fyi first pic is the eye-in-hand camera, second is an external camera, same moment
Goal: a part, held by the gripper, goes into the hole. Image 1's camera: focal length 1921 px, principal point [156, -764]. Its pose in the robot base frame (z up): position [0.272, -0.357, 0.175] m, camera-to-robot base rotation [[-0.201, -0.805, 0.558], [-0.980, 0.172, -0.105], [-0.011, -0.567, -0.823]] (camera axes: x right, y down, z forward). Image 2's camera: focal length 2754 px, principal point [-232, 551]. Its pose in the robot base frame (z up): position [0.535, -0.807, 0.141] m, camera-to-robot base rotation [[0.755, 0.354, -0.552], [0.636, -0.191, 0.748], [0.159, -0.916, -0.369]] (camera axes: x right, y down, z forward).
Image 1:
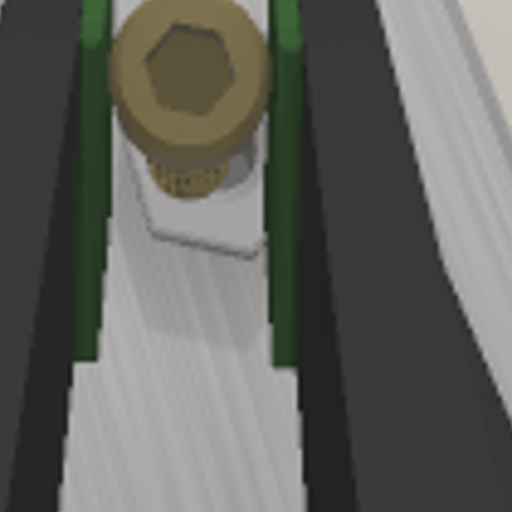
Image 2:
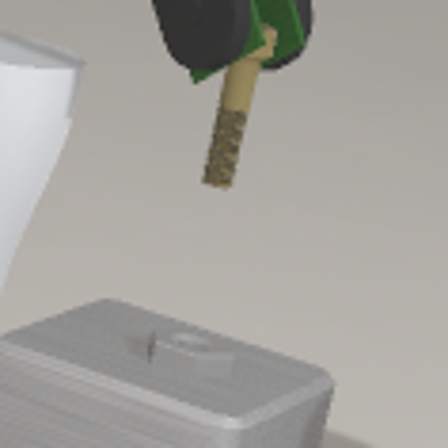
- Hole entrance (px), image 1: [219, 146]
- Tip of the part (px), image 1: [188, 156]
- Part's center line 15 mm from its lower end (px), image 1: [189, 116]
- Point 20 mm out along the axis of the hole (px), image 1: [223, 100]
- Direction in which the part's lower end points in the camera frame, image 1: [0.01, 0.57, 0.82]
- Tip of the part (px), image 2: [216, 184]
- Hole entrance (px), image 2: [193, 341]
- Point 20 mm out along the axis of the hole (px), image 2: [216, 237]
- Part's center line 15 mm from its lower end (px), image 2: [234, 104]
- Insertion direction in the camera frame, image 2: [-0.16, 0.92, 0.37]
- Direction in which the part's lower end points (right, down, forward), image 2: [-0.16, 0.92, 0.37]
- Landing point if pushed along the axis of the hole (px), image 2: [183, 331]
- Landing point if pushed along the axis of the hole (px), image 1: [187, 214]
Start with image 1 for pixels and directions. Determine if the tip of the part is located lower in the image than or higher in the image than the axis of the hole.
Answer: Lower
